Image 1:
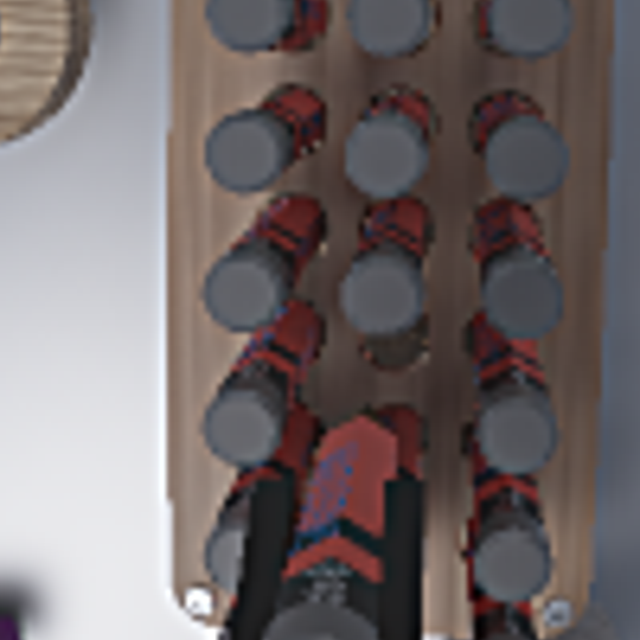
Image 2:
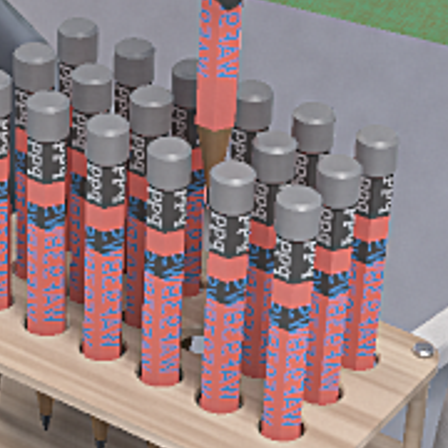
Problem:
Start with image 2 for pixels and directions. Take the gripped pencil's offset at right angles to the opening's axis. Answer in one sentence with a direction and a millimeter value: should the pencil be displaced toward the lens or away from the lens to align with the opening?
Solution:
It should be displaced 3 mm away from the lens.
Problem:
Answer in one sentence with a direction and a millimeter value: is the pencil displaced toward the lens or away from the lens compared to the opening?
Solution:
It is displaced 3 mm toward the lens.
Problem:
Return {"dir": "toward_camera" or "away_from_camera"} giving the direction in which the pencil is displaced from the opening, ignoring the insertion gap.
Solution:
{"dir": "toward_camera"}
